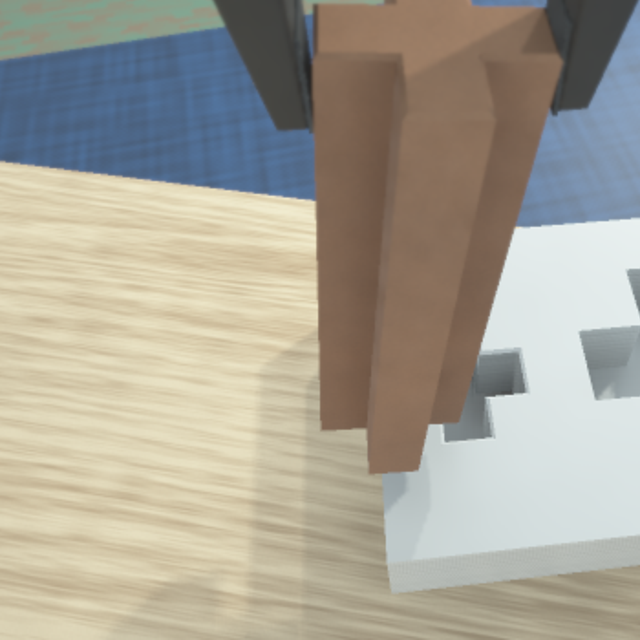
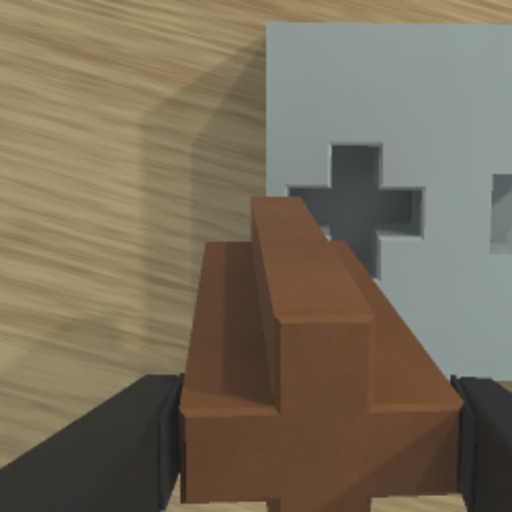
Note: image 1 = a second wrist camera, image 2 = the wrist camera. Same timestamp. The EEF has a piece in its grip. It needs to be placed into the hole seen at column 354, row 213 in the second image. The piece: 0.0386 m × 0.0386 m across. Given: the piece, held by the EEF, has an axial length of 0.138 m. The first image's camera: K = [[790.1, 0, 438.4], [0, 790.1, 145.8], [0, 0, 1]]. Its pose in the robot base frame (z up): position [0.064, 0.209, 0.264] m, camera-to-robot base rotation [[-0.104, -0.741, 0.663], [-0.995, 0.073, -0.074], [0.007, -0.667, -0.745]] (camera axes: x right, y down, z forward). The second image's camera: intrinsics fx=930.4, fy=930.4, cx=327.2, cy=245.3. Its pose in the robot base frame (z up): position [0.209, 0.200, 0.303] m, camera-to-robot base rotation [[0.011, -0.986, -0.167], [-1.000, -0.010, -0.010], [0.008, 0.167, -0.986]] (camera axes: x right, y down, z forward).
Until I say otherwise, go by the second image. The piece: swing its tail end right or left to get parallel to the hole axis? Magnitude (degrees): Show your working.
Tip at [275, 264]
50 mm back along its center line: [285, 305]
If it were straight, that would be at [265, 305]
The difference has a component of 20.8 px right
At about 4.4 px/mm, that's 20.8 / 4.4 = 4.7 mm
Its tail end leans asin(4.7 / 50) = 5° that way, so its tip points left
Answer: 5 deg left
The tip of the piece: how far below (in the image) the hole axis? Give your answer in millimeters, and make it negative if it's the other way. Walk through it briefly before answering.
Tip at [275, 264], hole at [354, 213]
Gap along the axis ≈ 13.5 mm
Pushed straight in, it lands at [277, 255]
Its miss has a component of 42.7 px down in the image
Scale that way ≈ 3.37 px/mm
Offset = 42.7 / 3.37 = 12.7 mm
Answer: 12.7
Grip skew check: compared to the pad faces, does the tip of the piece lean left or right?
Left
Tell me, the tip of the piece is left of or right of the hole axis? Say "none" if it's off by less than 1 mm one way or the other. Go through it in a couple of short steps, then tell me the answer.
Tip at [275, 264], hole at [354, 213]
Gap along the axis ≈ 13.5 mm
Pushed straight in, it lands at [277, 255]
Its miss has a component of 77.1 px left
Scale that way ≈ 3.41 px/mm
Offset = 77.1 / 3.41 = 22.6 mm
Answer: Left
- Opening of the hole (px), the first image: [460, 376]
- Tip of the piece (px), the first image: [389, 405]
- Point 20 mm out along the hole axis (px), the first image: [462, 345]
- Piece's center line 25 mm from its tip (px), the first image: [394, 364]
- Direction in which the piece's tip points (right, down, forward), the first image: [-0.10, 0.67, 0.73]
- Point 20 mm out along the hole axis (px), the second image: [357, 222]
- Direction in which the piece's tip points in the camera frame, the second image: [-0.10, -0.17, 0.98]
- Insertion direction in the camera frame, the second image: [-0.01, -0.17, 0.99]
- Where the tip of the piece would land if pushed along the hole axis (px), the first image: [390, 424]
